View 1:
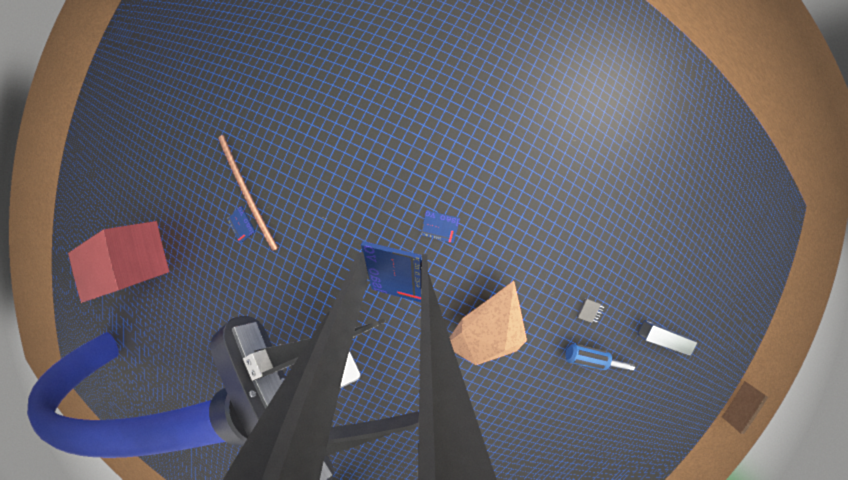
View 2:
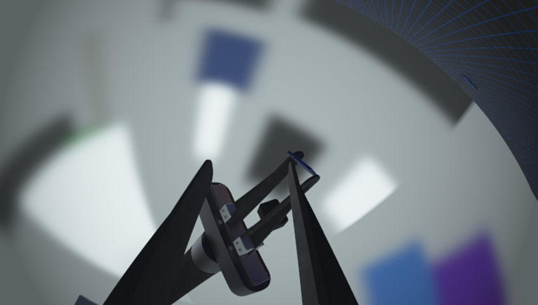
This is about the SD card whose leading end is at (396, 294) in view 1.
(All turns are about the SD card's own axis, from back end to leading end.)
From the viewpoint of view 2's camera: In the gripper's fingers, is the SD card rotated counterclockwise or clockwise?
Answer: counterclockwise

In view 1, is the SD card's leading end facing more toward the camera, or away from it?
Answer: away
